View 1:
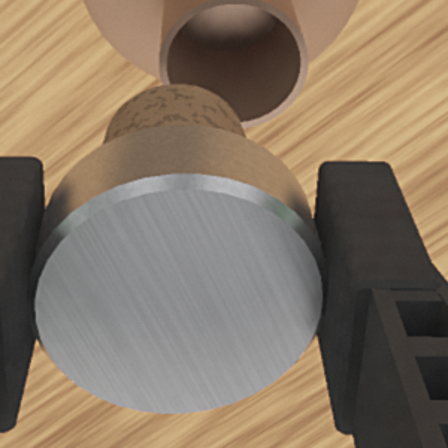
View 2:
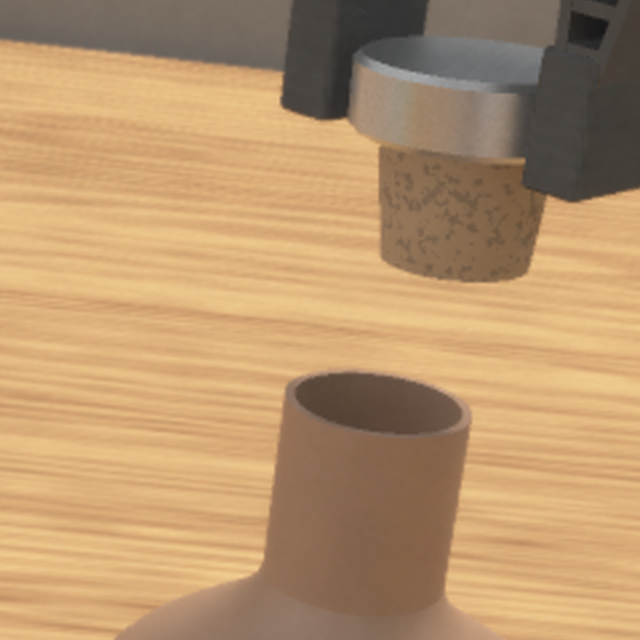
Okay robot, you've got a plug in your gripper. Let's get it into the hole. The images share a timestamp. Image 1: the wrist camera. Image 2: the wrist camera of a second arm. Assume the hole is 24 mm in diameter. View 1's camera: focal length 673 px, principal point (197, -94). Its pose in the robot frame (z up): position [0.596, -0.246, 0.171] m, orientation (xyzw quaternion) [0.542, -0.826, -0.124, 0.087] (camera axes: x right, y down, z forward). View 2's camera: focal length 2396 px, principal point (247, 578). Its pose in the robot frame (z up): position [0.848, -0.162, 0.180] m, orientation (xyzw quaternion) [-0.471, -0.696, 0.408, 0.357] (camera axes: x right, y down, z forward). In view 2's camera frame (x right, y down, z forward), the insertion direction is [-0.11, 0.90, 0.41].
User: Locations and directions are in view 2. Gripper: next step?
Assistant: Tilt the plug's tail end 2° right, pivoting on its leading end. Shift the plug 7.5 mm left and 6.7 mm farther from the camera. Then guide it straight in.
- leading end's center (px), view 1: (174, 145)
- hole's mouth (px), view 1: (233, 65)
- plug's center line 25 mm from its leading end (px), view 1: (179, 291)
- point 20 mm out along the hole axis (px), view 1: (241, 135)
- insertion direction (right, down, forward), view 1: [-0.01, -0.30, 0.95]
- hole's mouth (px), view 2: (378, 402)
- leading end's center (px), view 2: (454, 261)
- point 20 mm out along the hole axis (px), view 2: (398, 266)
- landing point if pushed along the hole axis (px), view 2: (428, 426)
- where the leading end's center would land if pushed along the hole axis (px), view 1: (177, 59)
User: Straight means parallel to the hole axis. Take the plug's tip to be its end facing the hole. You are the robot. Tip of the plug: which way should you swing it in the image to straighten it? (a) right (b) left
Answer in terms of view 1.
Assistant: a
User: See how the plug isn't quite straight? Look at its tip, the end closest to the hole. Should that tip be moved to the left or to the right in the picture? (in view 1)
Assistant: Right
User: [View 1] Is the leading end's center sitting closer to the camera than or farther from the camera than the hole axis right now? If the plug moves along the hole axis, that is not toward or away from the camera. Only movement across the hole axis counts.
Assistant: closer
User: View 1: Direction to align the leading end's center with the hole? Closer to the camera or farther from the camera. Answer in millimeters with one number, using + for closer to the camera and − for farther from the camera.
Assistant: -1.7
